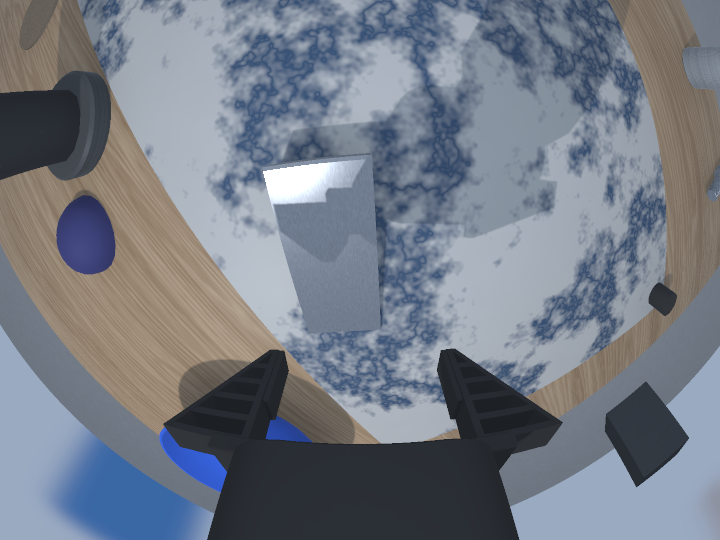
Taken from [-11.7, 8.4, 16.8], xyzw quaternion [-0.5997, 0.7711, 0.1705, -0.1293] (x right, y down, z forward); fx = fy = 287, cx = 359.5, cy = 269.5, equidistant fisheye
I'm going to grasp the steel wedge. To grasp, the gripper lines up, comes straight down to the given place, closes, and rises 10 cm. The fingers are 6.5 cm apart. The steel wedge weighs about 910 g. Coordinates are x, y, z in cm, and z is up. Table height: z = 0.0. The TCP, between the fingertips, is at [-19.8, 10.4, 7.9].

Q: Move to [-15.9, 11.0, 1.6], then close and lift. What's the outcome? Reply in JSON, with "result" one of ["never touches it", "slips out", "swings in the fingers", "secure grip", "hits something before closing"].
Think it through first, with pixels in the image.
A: Open fingertips: [279, 234] and [394, 232]
Their height above the table: 1.6 cm
Way in: clear.
The fingers overlap it by 1.0 cm from their tips.
Width at the pads: 5.2 cm
Once gripped, the pads press on it head-on.
Weight: about 910 g
Center of mass: [330, 232], 0.1 cm horizontally from the middle of where it's gripped
The pads can hold that.
Answer: {"result": "secure grip"}

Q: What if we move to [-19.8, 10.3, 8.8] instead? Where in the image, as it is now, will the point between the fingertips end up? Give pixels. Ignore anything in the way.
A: [366, 377]

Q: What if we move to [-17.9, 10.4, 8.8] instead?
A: [350, 342]
